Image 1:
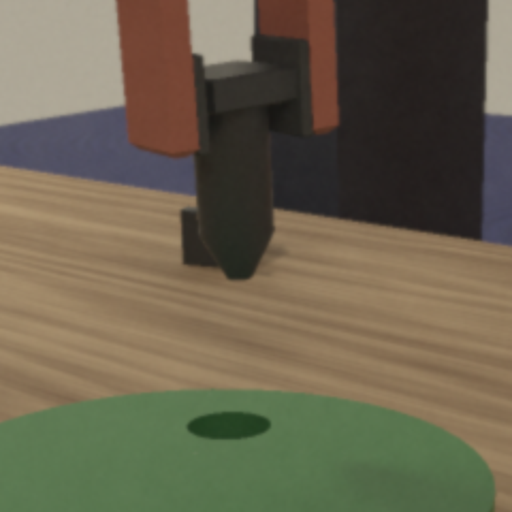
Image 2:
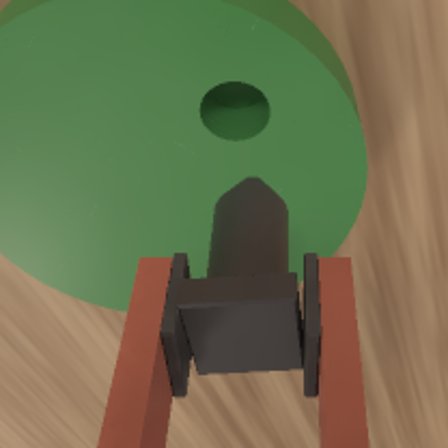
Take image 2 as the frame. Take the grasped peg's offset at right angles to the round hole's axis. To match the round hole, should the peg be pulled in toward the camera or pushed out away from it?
Pushed out
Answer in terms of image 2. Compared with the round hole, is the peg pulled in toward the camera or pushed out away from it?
Pulled in
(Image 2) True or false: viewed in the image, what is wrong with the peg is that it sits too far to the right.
True
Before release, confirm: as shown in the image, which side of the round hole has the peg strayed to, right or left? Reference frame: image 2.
Right
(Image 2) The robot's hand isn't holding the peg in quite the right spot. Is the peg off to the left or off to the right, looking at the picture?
It's off to the right.
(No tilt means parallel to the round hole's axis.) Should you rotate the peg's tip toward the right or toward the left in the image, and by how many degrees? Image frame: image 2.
Toward the left, 2.3°
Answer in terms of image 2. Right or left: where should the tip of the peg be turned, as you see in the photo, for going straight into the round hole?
left
